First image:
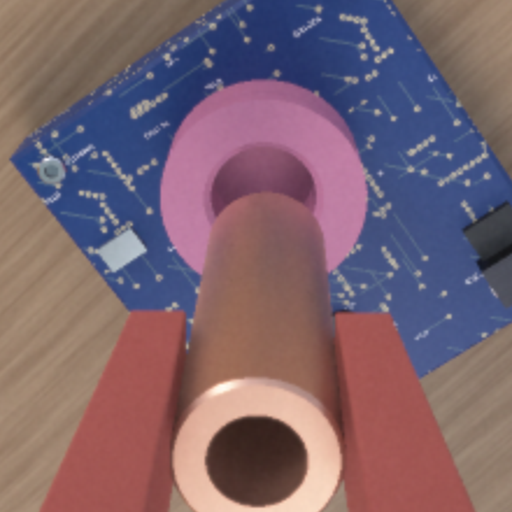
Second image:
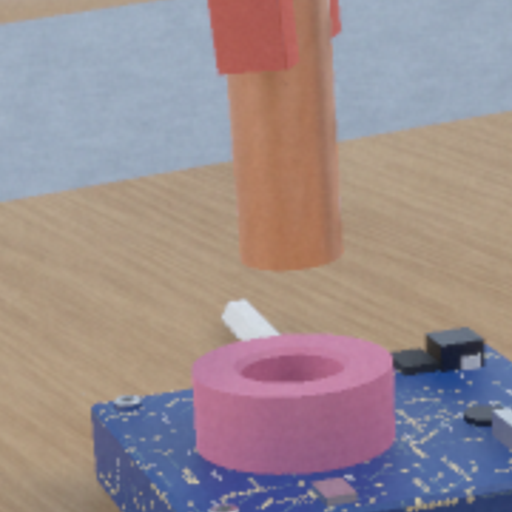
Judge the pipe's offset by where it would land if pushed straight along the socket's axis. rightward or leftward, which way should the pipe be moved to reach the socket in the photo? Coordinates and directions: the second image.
leftward
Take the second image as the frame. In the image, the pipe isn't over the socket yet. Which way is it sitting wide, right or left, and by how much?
Right, 0.8 mm
